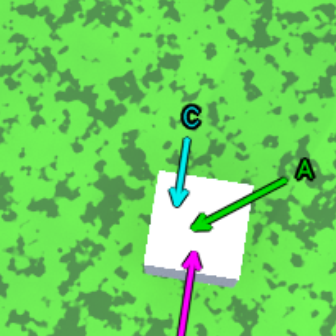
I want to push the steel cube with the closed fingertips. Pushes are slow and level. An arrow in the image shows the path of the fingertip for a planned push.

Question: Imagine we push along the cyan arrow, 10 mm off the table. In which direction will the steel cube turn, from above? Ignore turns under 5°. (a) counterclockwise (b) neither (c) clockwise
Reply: a
